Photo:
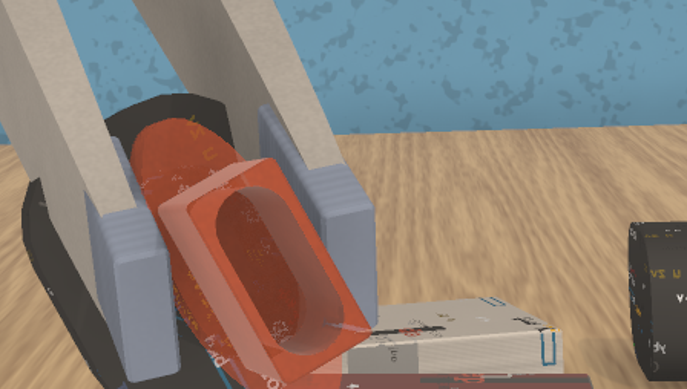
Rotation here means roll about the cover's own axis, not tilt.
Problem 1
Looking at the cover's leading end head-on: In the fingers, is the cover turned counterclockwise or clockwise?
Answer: Counterclockwise
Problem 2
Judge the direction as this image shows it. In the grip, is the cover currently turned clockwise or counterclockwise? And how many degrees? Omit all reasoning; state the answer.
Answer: Counterclockwise, 17°
